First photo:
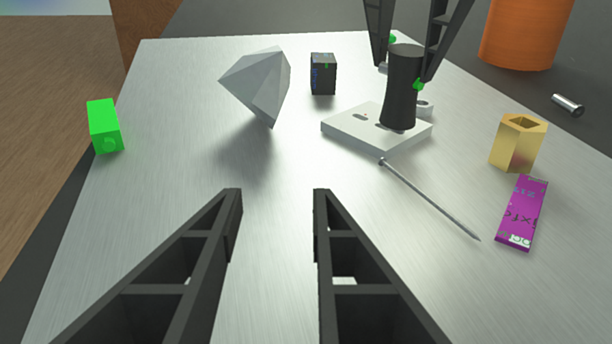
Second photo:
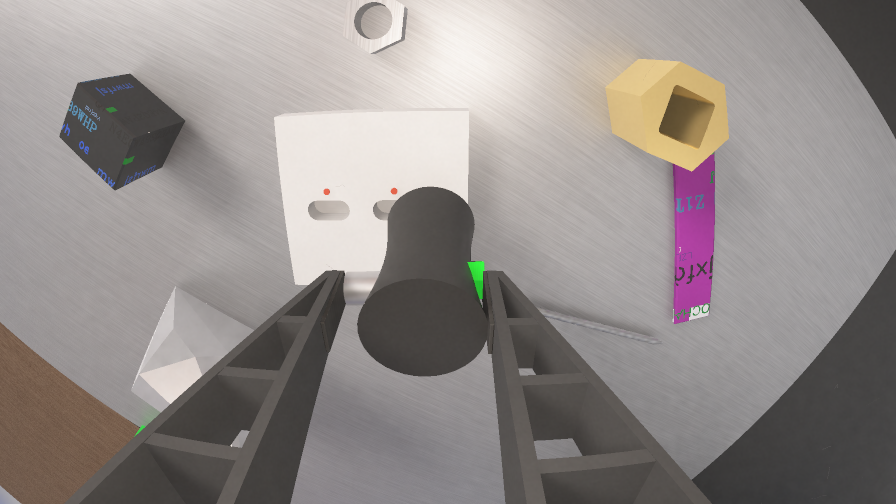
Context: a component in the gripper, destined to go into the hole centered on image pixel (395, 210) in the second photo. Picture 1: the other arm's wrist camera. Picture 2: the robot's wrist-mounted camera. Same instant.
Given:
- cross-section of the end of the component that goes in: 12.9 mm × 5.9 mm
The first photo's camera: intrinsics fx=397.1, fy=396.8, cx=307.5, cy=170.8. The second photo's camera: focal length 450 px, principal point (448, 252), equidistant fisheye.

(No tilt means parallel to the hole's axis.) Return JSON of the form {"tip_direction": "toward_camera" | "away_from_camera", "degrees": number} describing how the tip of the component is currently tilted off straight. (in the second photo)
{"tip_direction": "toward_camera", "degrees": 2}

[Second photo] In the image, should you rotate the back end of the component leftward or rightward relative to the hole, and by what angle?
Leftward, 2°

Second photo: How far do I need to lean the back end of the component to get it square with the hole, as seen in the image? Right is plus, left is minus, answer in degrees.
-2°

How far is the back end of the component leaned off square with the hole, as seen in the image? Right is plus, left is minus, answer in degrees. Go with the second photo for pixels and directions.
2°

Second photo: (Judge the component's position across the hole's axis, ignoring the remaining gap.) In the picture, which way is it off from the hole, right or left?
right

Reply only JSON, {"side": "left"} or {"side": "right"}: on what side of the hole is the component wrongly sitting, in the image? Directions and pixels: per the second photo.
{"side": "right"}

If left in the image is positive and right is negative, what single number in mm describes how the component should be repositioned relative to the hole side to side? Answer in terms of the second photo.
+10.7 mm
